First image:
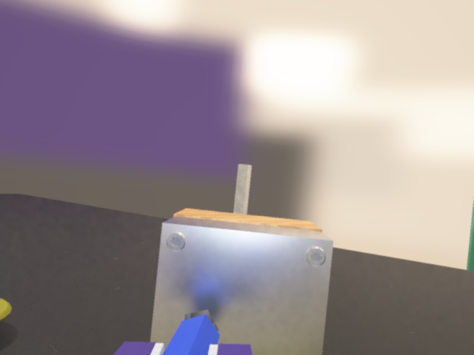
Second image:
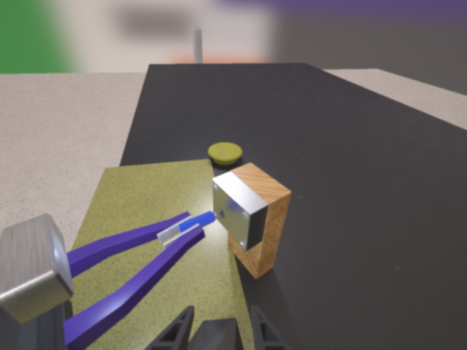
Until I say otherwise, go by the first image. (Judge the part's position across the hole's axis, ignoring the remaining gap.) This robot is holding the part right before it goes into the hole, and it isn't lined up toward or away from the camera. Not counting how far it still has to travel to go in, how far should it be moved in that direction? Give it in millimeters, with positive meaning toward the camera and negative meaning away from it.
-2.8 mm

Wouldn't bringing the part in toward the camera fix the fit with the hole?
No

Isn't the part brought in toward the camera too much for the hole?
Yes

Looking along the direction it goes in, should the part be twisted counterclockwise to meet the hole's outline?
No.

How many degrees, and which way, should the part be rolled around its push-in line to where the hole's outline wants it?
5.3° clockwise.
